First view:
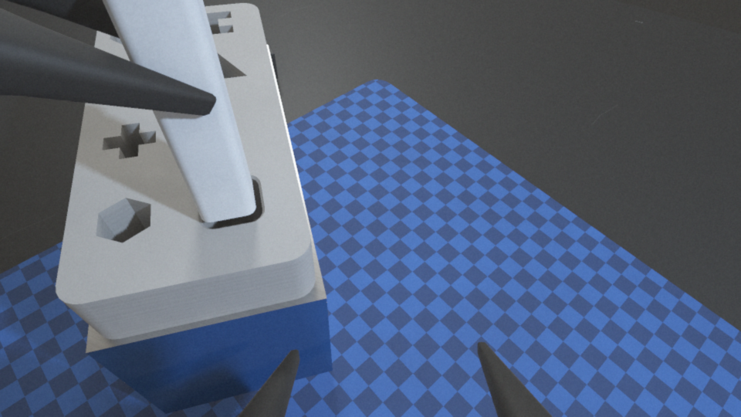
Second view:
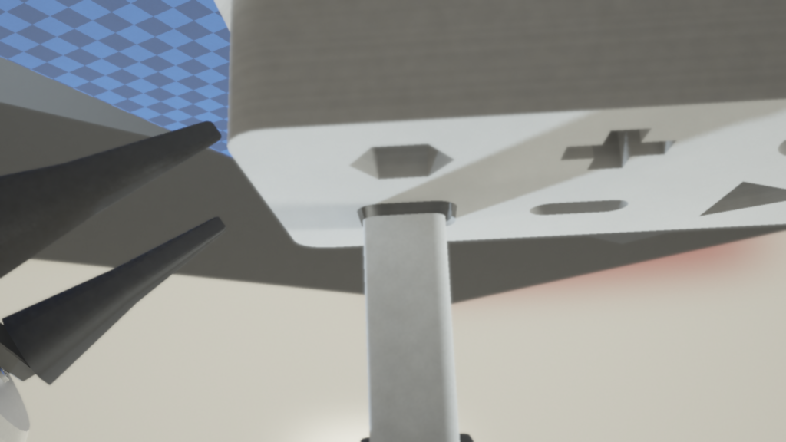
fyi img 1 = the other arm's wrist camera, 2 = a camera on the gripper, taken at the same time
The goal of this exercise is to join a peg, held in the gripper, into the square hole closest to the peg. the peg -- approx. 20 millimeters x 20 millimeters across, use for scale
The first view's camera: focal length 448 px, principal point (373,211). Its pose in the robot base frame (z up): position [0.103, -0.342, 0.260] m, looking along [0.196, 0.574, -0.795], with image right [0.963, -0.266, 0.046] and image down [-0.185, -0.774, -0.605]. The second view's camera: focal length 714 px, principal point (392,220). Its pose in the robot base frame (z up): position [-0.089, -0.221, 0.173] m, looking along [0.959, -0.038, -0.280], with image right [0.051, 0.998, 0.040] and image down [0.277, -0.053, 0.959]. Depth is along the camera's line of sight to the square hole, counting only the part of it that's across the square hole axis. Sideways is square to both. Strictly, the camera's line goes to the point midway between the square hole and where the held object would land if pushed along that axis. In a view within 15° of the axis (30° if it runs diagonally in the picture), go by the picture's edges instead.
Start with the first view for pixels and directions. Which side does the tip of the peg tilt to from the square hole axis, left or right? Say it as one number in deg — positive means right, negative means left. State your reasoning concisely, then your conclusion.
Tip at (227,198)
50 mm back along its center line: (189,91)
If it were straight, that would be at (190,91)
The difference has a component of 1.6 px left
At about 3.58 px/mm, that's 1.6 / 3.58 = 0.4 mm
Its rear end leans asin(0.4 / 50) = 0° that way
=> 0
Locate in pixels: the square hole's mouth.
(230,200)
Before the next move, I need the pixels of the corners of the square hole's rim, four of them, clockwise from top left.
(199,184), (256,174), (263,218), (202,229)
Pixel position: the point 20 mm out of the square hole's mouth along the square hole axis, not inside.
(219,165)
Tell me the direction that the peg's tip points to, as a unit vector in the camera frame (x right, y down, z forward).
[-0.04, 0.60, 0.80]
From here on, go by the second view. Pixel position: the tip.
(404,226)
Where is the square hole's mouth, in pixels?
(407,216)
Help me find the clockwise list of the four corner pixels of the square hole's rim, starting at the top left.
(359,205), (453,200), (451,226), (367,230)
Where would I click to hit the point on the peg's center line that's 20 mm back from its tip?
(408,305)
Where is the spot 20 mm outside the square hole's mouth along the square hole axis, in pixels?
(411,294)
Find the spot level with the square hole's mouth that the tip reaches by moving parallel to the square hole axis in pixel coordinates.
(404,216)
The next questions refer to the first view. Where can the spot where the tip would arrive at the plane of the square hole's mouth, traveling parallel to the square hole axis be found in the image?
(228,202)
